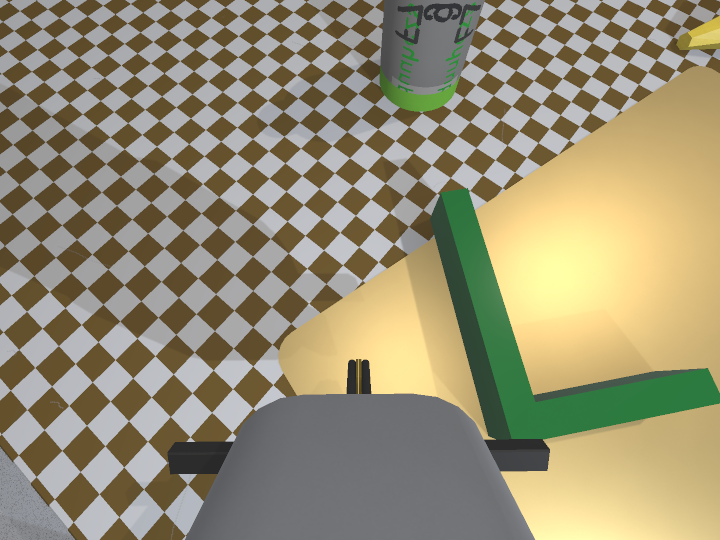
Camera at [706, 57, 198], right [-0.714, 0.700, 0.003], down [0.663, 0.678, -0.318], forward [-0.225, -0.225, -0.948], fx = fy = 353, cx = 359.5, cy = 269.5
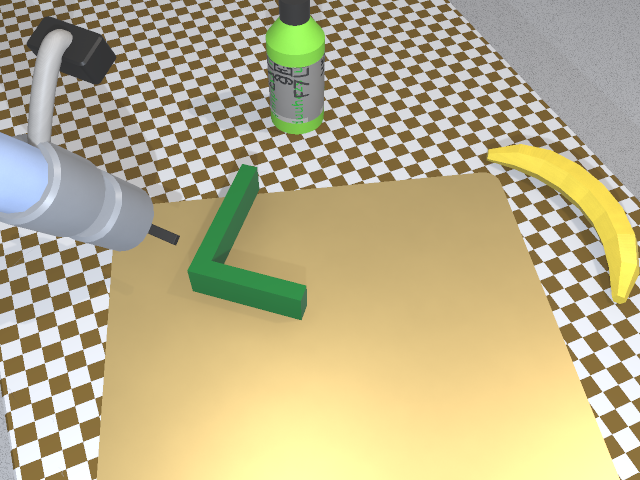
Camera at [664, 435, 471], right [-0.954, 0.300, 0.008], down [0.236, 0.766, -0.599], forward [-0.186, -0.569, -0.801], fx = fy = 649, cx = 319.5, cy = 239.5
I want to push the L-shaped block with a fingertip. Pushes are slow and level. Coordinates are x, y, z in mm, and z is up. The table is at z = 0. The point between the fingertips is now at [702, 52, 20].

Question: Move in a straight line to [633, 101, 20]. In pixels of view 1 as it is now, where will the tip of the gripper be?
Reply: [527, 347]

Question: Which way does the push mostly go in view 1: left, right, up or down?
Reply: right

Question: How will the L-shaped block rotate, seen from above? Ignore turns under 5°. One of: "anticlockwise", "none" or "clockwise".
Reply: none

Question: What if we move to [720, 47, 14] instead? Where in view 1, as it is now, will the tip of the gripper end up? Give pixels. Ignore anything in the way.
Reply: [324, 394]
